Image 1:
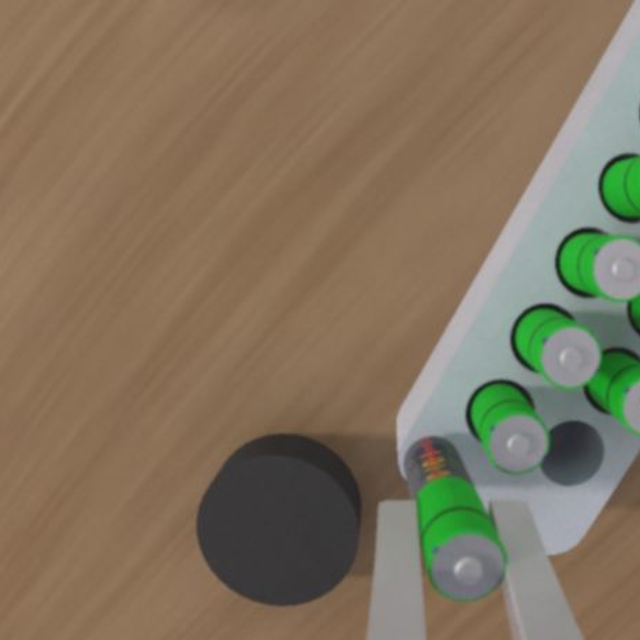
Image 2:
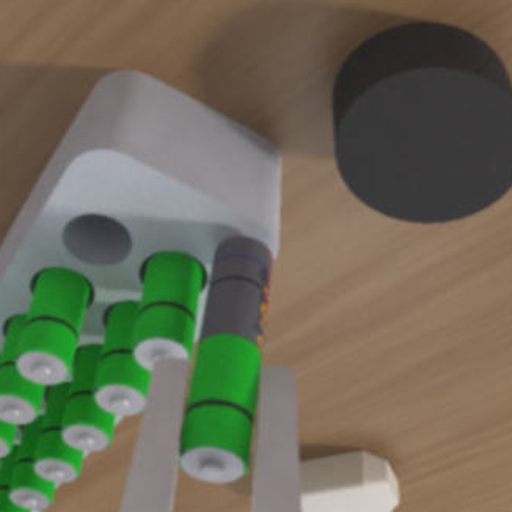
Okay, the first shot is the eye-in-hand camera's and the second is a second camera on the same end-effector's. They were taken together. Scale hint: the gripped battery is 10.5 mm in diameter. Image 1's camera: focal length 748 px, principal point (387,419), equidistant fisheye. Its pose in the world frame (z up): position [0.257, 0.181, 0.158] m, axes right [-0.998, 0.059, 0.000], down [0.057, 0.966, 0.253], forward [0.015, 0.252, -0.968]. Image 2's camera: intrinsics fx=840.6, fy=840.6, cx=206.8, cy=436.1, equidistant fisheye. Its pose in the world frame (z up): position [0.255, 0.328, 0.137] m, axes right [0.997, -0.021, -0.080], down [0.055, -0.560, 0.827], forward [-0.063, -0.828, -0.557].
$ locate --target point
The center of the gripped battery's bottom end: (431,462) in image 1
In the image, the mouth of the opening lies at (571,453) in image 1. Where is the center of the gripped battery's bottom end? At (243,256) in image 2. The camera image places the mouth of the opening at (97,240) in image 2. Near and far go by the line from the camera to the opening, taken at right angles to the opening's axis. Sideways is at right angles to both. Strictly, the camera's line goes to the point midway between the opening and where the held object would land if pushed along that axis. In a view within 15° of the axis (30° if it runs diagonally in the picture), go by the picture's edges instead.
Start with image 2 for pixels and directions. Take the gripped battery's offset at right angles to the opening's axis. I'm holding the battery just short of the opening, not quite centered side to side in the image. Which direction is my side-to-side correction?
Leftward.

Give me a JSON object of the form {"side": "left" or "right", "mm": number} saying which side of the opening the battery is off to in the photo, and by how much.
{"side": "right", "mm": 26.5}

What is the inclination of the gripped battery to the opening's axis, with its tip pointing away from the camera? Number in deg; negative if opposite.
0

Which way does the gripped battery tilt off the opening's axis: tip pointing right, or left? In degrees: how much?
3° right
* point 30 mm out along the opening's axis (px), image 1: (616,512)
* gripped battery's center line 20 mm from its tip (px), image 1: (445,501)
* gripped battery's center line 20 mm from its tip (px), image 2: (231,340)
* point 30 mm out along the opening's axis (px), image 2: (66,368)
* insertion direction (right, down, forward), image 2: [0.08, -0.83, 0.56]
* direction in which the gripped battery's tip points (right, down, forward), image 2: [0.13, -0.82, 0.55]
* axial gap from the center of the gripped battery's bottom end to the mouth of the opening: 2.2 mm
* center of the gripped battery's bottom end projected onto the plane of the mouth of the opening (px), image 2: (244,247)
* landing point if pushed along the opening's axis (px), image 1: (430,459)
